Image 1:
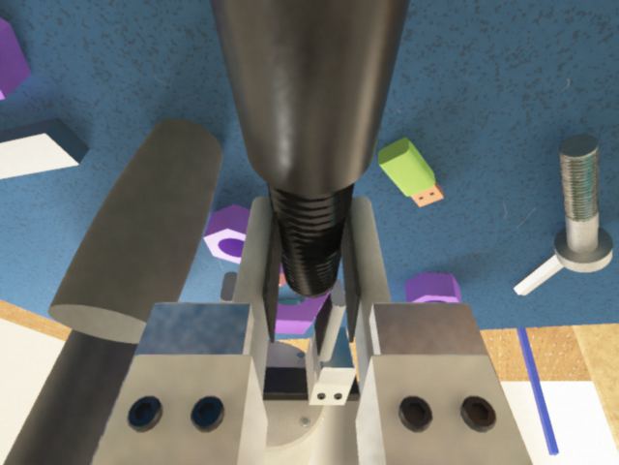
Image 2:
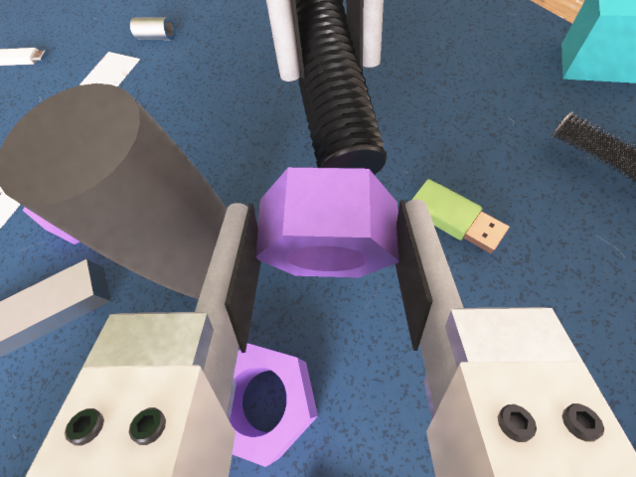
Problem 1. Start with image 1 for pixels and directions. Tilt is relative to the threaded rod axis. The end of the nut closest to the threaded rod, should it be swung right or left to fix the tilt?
It should be swung left.
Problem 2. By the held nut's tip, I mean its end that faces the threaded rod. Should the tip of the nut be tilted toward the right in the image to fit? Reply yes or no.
no
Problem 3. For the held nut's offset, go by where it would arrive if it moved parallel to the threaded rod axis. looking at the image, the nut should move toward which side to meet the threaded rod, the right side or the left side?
the right side
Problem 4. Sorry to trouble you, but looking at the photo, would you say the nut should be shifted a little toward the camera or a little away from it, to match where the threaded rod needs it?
toward
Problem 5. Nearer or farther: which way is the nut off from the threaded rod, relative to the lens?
Farther
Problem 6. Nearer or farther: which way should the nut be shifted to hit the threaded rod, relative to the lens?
Nearer
